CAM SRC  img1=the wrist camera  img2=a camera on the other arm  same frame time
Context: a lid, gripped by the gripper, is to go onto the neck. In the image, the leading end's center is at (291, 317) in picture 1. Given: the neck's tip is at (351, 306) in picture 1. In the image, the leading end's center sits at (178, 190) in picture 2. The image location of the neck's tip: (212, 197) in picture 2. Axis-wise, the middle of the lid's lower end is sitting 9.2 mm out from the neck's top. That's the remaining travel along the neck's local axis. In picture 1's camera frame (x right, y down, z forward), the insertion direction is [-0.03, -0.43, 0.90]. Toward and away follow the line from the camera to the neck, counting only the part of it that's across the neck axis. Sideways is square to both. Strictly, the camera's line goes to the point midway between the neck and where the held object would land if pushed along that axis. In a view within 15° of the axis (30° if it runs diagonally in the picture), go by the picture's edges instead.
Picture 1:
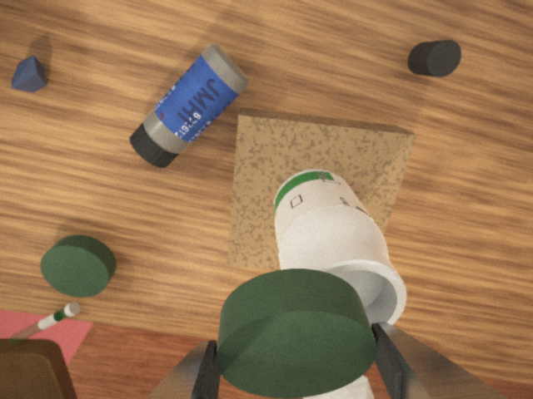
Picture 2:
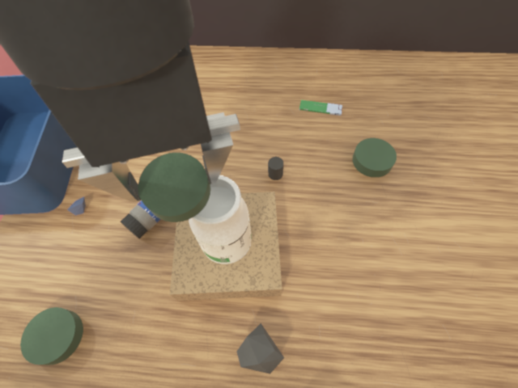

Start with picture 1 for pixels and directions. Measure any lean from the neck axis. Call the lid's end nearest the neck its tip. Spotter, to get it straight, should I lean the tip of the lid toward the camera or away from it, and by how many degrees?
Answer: Away from the camera, 8.1°
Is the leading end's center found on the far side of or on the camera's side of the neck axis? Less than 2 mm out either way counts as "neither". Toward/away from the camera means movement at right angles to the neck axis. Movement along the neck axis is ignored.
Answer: Camera's side
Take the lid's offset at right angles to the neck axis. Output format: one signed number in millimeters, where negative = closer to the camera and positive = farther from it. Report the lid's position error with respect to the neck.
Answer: -11.2
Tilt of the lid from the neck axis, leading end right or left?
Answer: Right
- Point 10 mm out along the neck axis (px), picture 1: (359, 328)
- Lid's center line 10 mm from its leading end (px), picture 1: (294, 345)
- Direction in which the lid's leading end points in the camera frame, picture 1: [-0.04, -0.55, 0.83]
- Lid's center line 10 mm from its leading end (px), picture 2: (174, 185)
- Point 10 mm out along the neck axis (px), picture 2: (210, 191)
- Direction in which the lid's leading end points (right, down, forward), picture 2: [0.00, 0.36, 0.93]
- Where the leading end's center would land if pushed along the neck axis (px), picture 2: (181, 196)
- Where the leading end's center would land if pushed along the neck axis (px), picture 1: (288, 298)
